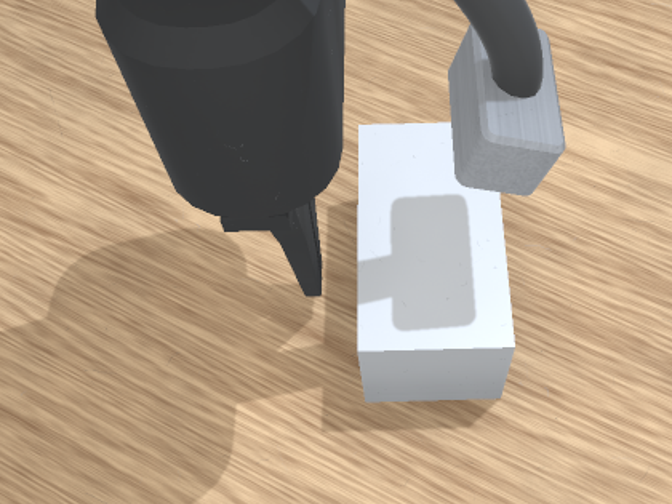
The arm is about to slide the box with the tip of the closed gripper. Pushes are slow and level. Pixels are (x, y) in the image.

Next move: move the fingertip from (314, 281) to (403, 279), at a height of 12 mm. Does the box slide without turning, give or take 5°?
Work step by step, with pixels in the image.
In the image, it goes mostly right.
The center of mass is at (429, 261). Projected to the push's height, it's at (428, 276).
The push's line passes through the center of mass.
Pushing right, through the center of mass, slides it with almost no turn.
Answer: Yes.
